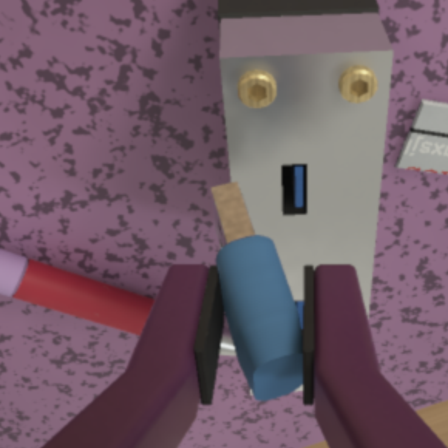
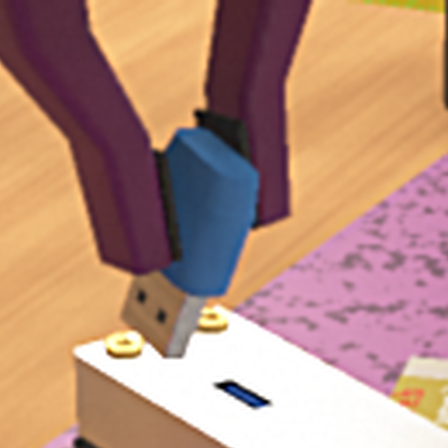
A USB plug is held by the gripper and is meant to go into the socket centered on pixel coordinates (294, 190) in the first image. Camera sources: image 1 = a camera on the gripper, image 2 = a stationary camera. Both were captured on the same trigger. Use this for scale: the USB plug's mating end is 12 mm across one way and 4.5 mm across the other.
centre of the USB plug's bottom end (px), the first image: (225, 205)
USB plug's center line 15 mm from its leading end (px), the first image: (250, 284)
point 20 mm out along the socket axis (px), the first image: (304, 272)
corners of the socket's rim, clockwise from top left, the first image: (280, 164), (307, 163), (307, 214), (282, 215)
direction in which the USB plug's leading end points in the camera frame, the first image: [-0.32, -0.74, 0.59]
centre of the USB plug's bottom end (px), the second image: (151, 340)
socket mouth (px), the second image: (242, 394)
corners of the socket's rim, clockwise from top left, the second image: (205, 384), (231, 376), (280, 404), (254, 412)
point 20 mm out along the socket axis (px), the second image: (242, 265)
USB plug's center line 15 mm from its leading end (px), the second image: (183, 248)
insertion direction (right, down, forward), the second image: [0.01, 0.83, 0.56]
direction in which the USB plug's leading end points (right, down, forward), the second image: [-0.31, 0.76, 0.58]
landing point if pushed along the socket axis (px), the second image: (153, 401)
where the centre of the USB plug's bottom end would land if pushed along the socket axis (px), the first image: (226, 168)
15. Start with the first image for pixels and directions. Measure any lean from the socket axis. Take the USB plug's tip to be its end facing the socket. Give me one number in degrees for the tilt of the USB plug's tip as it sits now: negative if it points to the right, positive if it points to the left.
+13°
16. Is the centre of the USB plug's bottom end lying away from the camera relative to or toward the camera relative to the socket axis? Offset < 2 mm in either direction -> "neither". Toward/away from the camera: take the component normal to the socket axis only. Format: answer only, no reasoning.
toward
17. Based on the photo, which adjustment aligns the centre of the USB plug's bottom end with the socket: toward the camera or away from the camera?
away
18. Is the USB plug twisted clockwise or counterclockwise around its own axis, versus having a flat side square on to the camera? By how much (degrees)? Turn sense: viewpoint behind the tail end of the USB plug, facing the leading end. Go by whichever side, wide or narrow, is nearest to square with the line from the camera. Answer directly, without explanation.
clockwise, 7 degrees
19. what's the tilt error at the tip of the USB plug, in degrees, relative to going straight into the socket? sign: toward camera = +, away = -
+14°
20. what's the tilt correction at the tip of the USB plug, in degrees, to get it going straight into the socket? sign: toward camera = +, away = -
-14°
